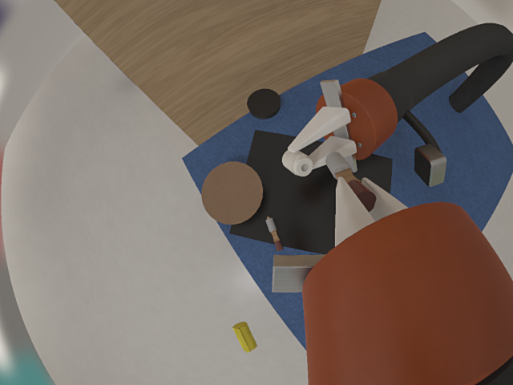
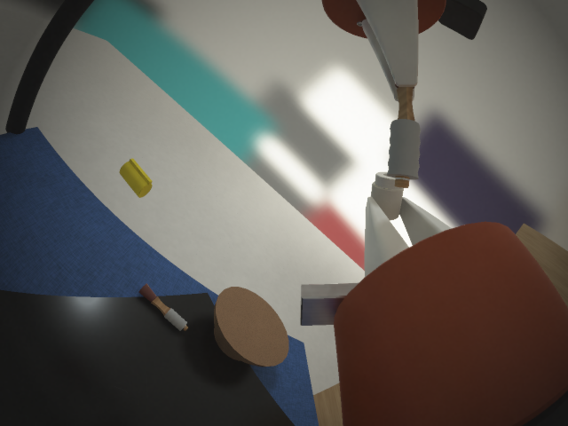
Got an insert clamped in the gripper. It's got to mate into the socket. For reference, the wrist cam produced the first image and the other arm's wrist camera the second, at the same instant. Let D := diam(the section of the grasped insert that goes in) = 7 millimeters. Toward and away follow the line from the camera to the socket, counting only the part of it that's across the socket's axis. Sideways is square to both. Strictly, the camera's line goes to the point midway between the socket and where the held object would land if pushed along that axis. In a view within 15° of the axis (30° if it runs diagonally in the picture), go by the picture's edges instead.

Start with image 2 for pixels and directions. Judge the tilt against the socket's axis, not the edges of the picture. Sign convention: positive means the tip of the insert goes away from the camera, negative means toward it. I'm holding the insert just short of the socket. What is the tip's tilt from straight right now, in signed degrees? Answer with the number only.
-22
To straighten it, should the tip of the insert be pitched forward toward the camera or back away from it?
The tip should be pitched back away from the camera.
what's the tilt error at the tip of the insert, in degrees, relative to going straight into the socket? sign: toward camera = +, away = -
+22°
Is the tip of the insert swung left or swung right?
It's swung right.
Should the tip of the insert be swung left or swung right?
It should be swung left.
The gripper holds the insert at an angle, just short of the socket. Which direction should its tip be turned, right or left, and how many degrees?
Left, 3 degrees
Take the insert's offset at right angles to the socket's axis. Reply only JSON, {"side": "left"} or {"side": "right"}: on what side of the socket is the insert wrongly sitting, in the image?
{"side": "right"}
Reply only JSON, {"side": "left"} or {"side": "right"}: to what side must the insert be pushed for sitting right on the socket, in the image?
{"side": "left"}
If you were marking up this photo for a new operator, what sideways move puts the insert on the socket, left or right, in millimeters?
Left, 7.4 mm
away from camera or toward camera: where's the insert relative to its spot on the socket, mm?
toward camera, 27.1 mm
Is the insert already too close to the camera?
Yes
